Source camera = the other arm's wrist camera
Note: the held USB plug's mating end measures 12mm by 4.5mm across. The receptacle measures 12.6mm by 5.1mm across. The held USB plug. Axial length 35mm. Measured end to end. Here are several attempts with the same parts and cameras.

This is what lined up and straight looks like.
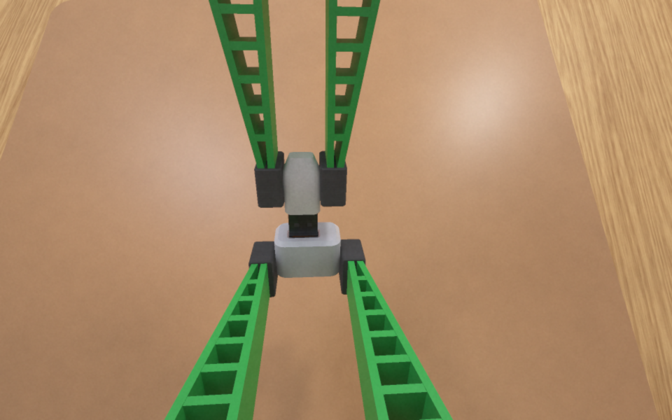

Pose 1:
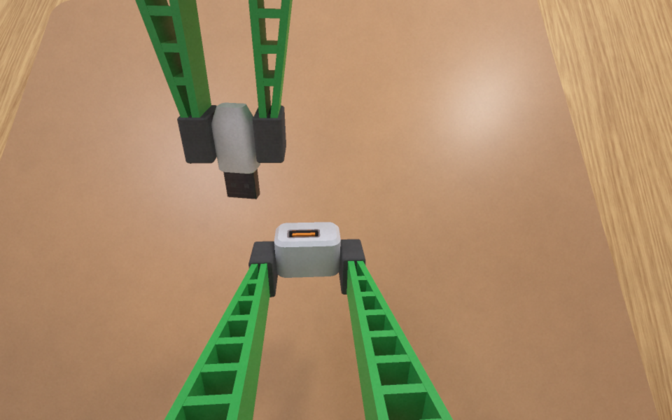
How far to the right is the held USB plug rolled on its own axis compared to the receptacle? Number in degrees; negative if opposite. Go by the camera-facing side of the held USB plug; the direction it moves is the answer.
-12
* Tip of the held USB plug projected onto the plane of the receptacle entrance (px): (248, 234)
